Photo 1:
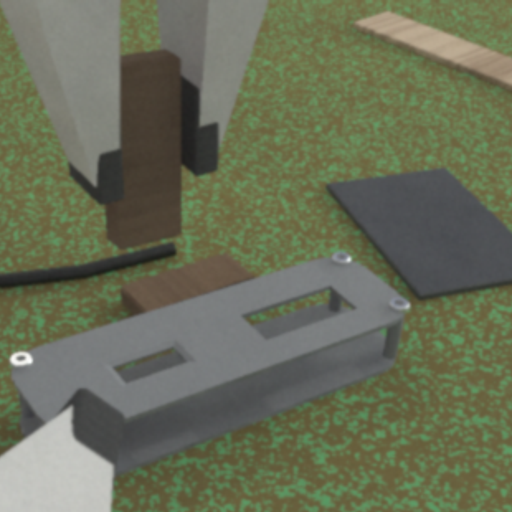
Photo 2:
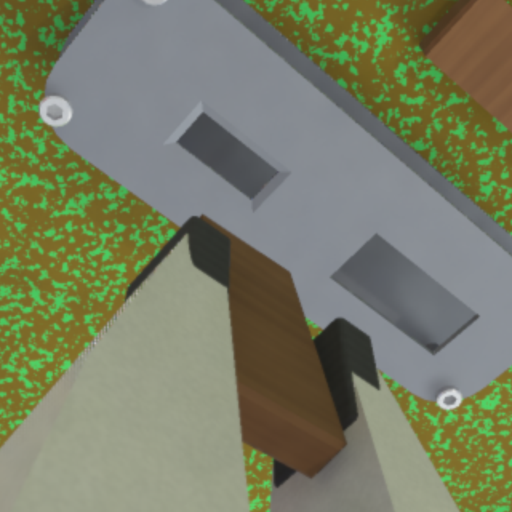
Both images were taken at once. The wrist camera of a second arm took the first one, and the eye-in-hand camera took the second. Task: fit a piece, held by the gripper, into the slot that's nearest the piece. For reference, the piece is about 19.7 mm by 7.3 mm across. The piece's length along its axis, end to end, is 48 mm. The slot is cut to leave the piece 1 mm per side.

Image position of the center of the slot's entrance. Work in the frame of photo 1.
(150, 362)
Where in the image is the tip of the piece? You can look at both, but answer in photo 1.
(144, 239)
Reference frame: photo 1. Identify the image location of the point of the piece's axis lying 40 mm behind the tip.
(139, 90)
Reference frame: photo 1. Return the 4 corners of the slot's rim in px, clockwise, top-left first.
(111, 364), (173, 344), (187, 359), (125, 381)
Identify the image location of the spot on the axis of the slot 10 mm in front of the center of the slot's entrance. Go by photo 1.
(149, 335)
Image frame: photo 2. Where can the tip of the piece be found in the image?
(234, 256)
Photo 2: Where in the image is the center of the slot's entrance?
(228, 158)
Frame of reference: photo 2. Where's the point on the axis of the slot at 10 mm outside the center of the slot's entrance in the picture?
(228, 178)
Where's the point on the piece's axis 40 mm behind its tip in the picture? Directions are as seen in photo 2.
(266, 397)
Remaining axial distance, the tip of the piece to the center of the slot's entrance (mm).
42.3 mm
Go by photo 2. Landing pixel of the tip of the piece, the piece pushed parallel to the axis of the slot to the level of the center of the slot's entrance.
(229, 156)
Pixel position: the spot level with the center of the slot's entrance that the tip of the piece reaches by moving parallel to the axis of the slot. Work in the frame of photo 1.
(148, 361)
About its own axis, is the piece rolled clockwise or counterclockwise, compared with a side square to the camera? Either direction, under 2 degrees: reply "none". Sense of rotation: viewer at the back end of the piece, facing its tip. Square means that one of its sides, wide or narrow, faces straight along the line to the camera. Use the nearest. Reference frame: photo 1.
Counterclockwise
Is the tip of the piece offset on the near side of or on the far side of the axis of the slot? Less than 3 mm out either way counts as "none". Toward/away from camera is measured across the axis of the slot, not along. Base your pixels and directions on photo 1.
none
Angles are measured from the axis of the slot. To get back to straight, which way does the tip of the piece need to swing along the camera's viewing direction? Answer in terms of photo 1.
Away from the camera
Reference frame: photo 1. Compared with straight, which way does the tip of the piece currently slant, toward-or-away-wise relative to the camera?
Toward the camera
